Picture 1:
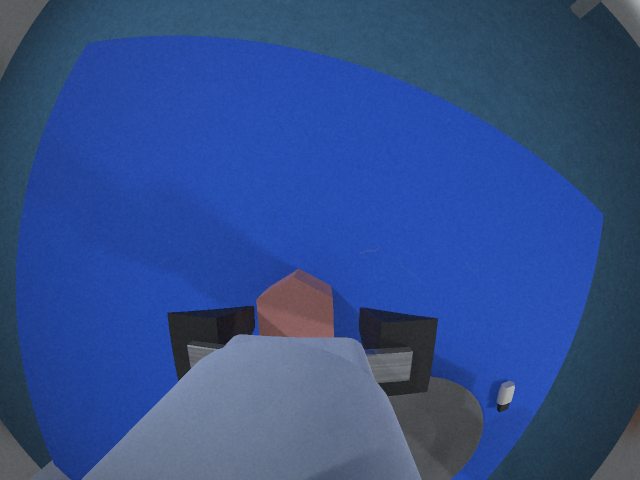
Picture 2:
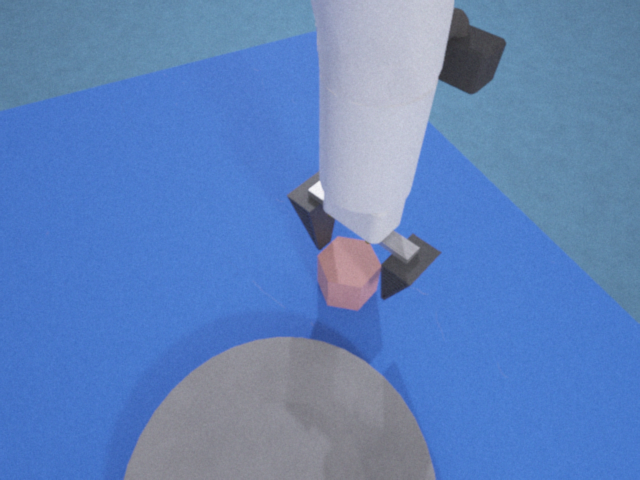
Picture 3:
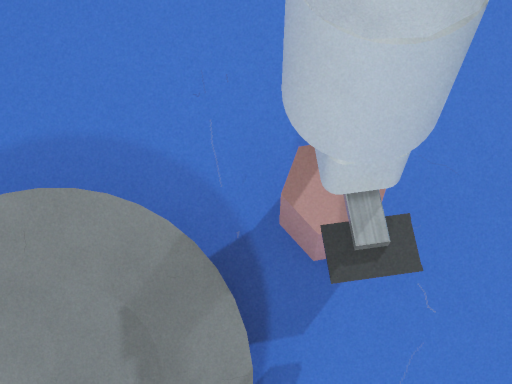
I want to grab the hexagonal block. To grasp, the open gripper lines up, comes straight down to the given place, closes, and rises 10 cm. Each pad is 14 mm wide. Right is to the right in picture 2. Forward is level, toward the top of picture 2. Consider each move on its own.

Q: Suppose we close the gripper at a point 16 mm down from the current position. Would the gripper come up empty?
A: No

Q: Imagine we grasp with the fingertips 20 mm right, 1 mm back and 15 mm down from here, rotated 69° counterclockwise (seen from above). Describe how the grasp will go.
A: A finger hits the hexagonal block on the way in.

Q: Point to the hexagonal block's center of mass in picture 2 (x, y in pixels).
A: [347, 273]
